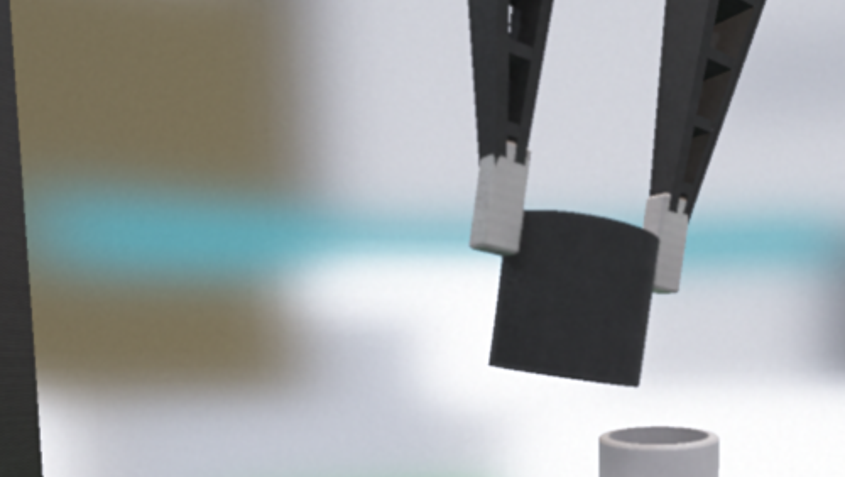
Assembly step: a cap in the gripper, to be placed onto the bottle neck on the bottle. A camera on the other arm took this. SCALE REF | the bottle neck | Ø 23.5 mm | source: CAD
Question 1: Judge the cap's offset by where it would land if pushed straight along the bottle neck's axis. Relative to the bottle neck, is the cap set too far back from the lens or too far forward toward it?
Too far back from the lens, 5 mm.
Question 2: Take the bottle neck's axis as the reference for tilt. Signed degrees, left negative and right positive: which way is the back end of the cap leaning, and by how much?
+9°
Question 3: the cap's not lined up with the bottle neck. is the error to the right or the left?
to the left
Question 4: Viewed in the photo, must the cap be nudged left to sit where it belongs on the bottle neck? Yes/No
No
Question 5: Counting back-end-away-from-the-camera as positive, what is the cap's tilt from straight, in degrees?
9 degrees
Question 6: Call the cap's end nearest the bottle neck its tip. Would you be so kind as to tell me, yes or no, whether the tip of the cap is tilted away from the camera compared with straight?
No
